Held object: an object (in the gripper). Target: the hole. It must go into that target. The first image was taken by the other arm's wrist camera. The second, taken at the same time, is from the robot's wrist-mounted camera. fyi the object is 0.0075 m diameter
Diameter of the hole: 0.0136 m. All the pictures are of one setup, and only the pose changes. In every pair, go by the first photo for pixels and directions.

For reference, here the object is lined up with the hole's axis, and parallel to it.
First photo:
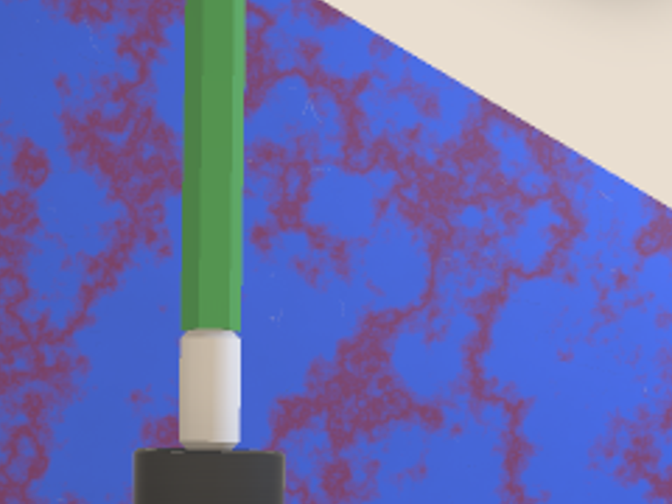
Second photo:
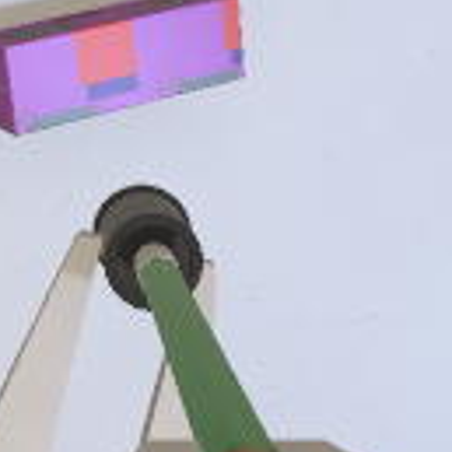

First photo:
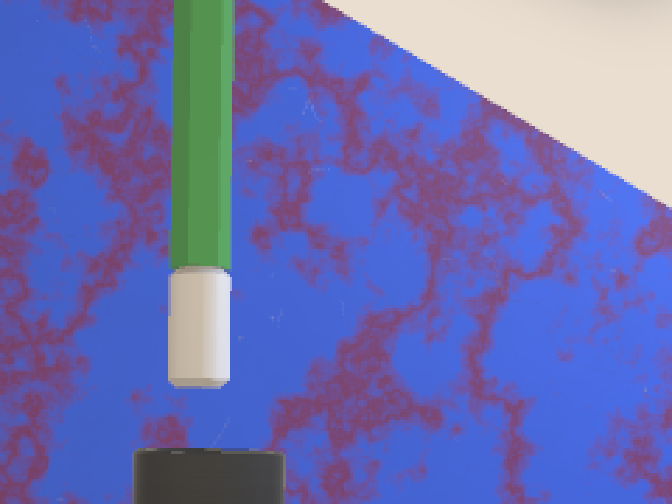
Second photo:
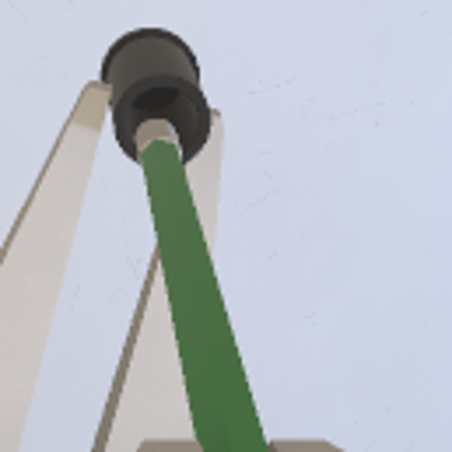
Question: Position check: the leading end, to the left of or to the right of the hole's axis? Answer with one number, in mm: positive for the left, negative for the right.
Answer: 1.4
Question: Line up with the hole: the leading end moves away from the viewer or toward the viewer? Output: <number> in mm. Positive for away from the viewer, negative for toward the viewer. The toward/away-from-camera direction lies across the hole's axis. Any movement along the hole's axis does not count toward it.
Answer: 1.2
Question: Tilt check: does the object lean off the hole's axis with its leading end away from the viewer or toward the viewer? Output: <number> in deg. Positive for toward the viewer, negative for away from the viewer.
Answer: 0
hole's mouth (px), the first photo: (208, 450)
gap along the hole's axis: 7.7 mm

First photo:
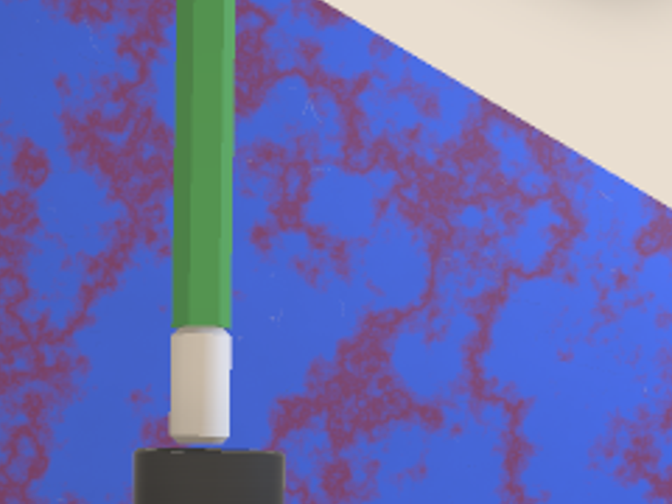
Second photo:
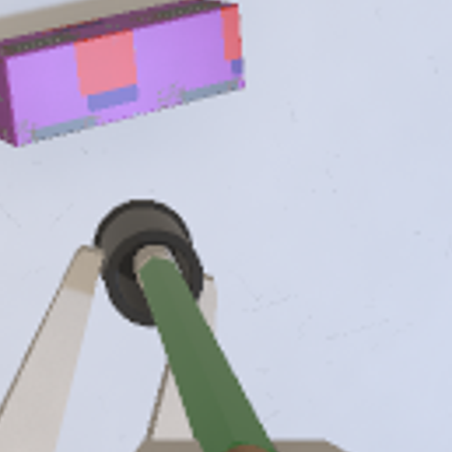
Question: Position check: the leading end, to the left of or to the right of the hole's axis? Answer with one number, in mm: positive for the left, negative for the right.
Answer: 1.2
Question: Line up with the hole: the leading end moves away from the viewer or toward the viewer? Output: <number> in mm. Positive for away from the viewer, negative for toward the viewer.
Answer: -2.7
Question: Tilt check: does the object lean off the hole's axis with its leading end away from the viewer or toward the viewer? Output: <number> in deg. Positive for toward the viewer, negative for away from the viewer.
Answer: 0
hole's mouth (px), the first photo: (208, 450)
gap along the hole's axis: 0.8 mm

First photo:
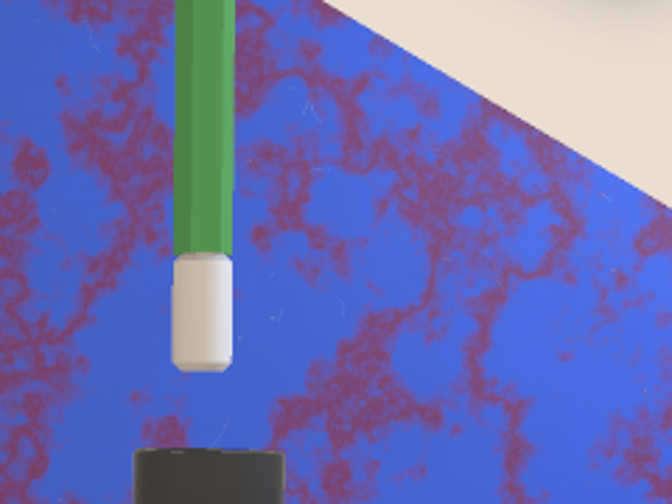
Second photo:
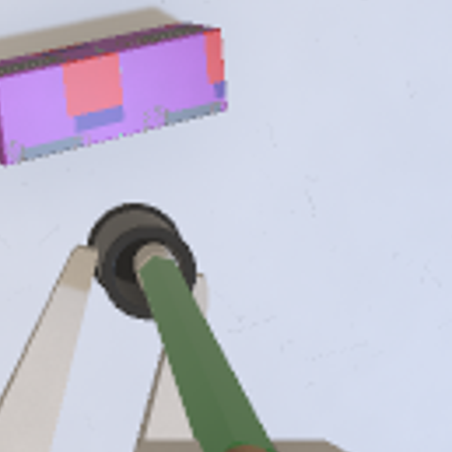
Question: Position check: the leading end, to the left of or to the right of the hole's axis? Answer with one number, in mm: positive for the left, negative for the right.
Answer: 1.0
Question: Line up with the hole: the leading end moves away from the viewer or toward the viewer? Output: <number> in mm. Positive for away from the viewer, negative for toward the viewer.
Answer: -3.0
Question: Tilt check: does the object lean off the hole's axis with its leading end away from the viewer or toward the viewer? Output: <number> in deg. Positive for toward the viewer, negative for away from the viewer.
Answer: -2
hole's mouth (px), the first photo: (208, 450)
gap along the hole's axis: 10.0 mm

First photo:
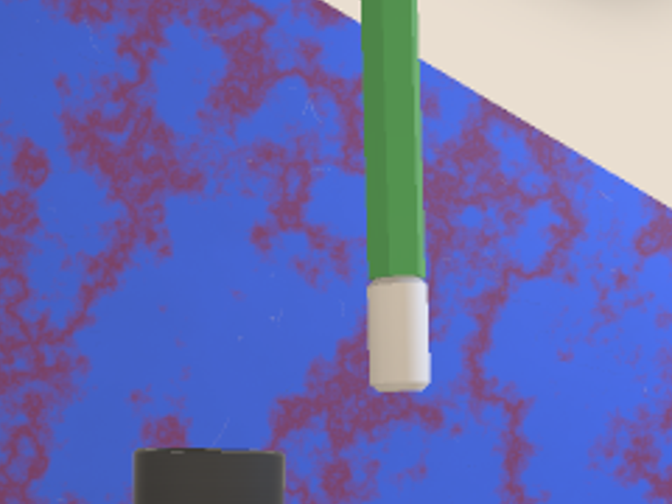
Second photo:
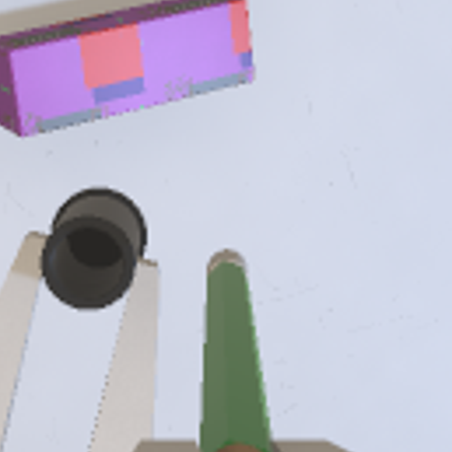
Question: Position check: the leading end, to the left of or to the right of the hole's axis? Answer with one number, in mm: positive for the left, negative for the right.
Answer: -23.5
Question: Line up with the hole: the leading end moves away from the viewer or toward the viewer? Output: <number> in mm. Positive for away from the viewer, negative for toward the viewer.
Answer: -11.9
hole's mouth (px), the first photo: (208, 450)
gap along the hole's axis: 8.0 mm
